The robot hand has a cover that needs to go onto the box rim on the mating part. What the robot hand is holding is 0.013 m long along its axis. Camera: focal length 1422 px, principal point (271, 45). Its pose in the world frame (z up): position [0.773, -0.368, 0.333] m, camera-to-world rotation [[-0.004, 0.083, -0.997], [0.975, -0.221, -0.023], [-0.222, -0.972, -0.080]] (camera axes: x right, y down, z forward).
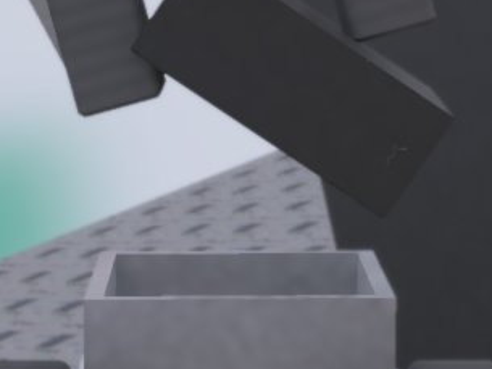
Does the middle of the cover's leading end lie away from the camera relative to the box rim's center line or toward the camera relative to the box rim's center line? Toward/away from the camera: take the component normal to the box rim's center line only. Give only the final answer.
Away
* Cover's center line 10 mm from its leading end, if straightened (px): (258, 27)
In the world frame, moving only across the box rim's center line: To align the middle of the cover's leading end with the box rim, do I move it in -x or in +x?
+x
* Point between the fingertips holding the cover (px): (257, 64)
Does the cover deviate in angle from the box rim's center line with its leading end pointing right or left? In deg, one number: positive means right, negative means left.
-34
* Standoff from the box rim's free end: 12.3 mm
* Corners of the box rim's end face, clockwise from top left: (100, 251), (372, 250), (395, 297), (83, 299)
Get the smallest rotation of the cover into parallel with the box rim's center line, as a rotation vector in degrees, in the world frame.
[34, -1, 0]
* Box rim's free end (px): (238, 273)
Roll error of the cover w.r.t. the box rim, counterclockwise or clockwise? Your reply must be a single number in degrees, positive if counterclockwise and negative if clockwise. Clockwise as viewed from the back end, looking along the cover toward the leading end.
-2
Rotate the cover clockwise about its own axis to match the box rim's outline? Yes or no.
No
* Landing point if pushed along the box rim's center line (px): (257, 229)
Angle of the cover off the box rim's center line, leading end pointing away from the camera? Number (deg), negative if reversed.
+2
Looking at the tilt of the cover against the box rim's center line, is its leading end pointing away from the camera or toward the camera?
Away
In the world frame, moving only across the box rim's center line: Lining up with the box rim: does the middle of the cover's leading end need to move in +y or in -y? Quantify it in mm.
-y, 1.5 mm
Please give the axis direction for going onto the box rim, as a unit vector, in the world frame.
[0.00, -0.23, -0.97]
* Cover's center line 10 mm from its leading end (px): (309, 43)
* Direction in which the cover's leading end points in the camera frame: [-0.56, 0.82, 0.09]
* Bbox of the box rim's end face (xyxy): [83, 250, 395, 299]
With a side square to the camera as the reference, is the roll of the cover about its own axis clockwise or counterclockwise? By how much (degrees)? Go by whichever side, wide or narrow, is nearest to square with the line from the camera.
Counterclockwise, 5°
